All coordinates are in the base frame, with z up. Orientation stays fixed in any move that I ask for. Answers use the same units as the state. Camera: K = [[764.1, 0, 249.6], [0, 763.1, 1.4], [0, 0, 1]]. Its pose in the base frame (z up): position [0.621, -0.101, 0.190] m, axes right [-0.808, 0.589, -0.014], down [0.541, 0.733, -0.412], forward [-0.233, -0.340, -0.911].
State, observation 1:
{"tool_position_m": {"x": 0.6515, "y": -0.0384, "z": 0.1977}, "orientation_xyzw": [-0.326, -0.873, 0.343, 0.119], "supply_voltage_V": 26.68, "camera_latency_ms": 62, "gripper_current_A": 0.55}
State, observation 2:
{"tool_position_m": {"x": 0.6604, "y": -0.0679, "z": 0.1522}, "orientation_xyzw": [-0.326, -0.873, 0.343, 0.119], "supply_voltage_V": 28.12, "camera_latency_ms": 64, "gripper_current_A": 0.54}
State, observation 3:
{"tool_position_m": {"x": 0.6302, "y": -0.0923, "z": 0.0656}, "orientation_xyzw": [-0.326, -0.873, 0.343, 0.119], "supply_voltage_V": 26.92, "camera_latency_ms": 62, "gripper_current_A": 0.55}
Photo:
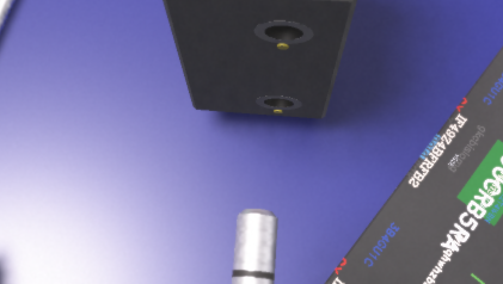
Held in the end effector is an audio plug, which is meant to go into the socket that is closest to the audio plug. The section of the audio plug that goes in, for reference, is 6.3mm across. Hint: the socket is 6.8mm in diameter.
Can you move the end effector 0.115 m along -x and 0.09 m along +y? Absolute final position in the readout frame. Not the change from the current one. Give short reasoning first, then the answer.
Now at {"x": 0.6302, "y": -0.0923, "z": 0.0656}
Move by {"x": -0.1150, "y": 0.0900, "z": 0.0000}
x: 0.6302 - 0.1150 = 0.5152
y: -0.0923 + 0.0900 = -0.0023
z: 0.0656 + 0.0000 = 0.0656
So: {"x": 0.5152, "y": -0.0023, "z": 0.0656}
